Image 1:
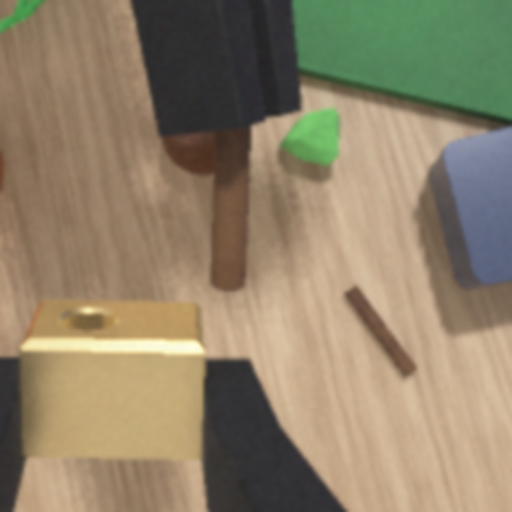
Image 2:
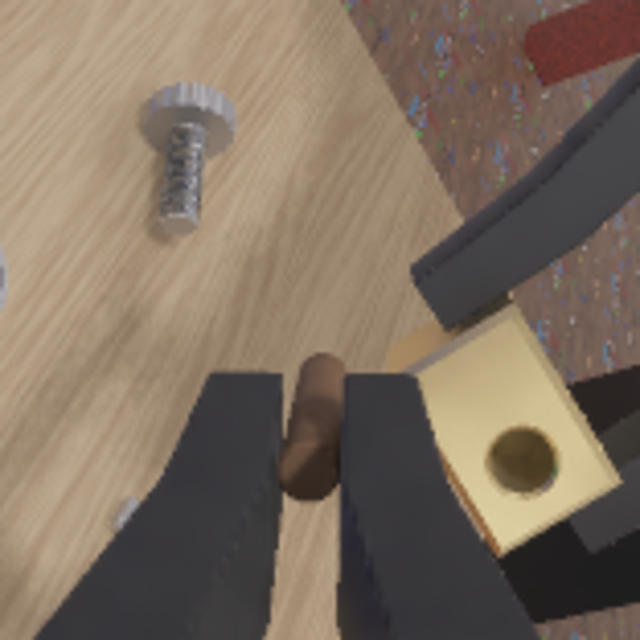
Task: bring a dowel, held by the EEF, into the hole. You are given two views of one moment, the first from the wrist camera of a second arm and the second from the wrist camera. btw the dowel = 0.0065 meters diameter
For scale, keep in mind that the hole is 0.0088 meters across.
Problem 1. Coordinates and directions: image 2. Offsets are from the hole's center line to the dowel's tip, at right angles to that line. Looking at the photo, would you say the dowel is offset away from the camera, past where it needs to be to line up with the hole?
No

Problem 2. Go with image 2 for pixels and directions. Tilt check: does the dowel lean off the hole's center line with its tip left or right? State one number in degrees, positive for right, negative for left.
0
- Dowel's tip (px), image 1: (227, 286)
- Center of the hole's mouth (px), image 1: (88, 318)
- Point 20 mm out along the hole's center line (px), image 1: (88, 200)
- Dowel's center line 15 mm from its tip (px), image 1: (230, 206)
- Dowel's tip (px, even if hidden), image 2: (323, 376)
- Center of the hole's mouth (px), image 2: (522, 462)
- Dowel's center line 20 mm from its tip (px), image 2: (316, 416)
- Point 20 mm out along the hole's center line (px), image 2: (541, 513)
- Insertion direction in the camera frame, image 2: [-0.02, -0.05, 1.00]
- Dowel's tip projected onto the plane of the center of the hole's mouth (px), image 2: (323, 376)
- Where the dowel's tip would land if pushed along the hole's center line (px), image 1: (227, 286)

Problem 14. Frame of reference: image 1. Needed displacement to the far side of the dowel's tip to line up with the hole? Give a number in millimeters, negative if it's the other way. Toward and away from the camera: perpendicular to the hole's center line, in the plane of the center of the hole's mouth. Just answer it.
-16.5
